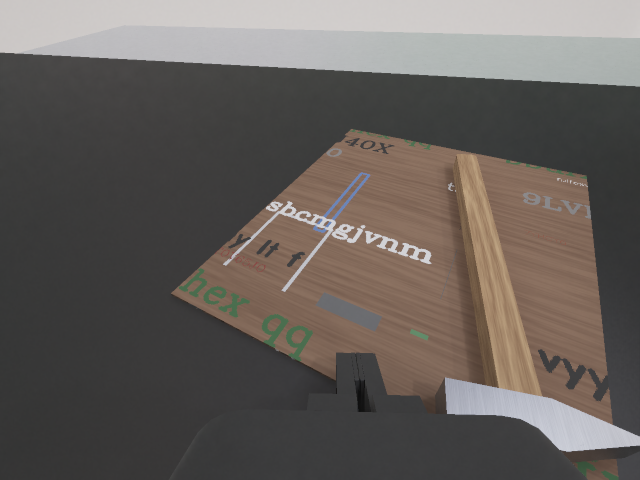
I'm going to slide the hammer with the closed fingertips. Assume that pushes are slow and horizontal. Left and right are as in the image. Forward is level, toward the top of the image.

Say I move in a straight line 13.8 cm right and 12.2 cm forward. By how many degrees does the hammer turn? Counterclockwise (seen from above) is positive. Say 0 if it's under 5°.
-21

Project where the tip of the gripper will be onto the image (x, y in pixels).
(512, 223)

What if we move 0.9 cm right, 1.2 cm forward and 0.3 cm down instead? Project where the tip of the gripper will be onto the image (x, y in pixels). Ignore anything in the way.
(368, 355)

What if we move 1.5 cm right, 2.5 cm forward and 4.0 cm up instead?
(384, 290)

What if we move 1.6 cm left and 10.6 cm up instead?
(320, 221)

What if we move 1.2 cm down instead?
(354, 383)

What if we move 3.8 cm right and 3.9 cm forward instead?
(410, 310)
